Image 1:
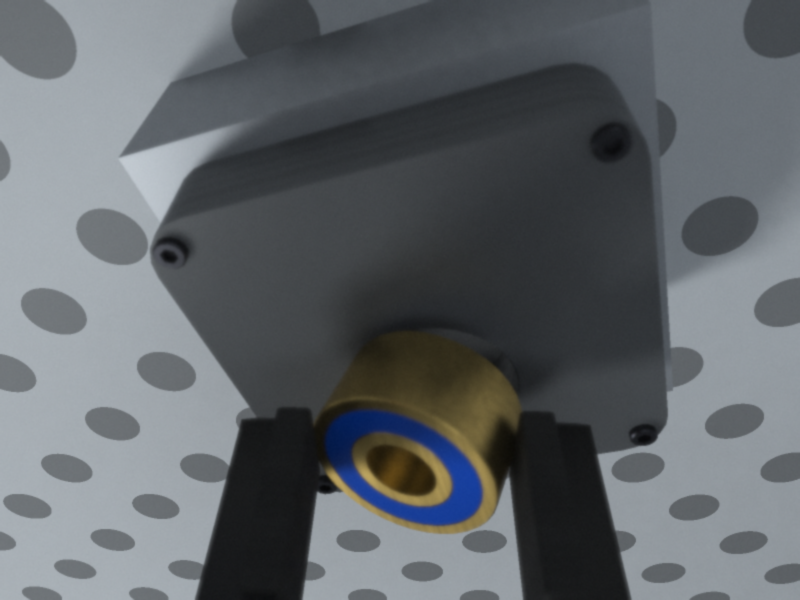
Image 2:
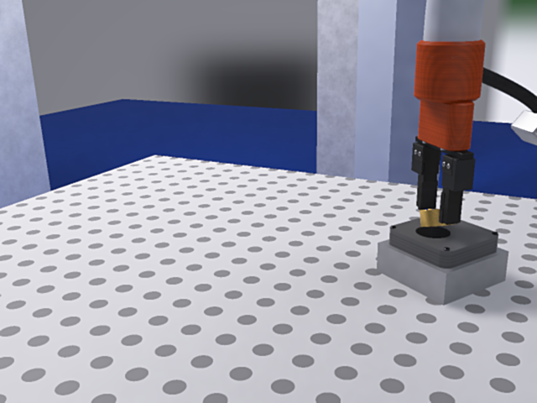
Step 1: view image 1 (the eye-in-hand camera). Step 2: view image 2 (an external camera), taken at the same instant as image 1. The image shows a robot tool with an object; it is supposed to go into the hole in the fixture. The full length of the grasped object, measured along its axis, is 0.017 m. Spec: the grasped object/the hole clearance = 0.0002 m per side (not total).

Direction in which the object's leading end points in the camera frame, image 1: [0.37, -0.59, 0.72]
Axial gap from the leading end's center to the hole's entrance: 6.8 mm
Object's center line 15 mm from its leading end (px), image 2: (436, 211)
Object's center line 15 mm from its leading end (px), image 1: (405, 461)
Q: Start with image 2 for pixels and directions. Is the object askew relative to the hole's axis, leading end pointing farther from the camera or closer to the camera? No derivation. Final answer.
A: Closer
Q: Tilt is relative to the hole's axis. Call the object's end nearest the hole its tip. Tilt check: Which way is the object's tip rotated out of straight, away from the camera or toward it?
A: The tip is rotated 18° toward the camera.
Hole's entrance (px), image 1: (431, 391)
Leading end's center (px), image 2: (437, 225)
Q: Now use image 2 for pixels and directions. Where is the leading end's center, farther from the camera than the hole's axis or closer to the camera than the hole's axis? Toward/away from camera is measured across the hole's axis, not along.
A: Farther
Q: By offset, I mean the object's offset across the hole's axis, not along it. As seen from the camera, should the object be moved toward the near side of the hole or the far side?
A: near
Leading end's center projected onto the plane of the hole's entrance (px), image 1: (433, 375)
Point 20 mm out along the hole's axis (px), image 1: (432, 475)
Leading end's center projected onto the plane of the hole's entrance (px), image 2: (437, 231)
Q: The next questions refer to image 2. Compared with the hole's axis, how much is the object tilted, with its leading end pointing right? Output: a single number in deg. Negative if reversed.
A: 9
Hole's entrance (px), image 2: (433, 231)
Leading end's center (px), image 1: (433, 401)
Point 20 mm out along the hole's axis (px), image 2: (434, 213)
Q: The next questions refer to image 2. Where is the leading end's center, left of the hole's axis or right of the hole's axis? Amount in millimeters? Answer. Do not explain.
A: Right, 4.4 mm
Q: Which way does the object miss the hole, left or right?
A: right
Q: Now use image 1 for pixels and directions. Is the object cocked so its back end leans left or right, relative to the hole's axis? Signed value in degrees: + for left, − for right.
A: 20
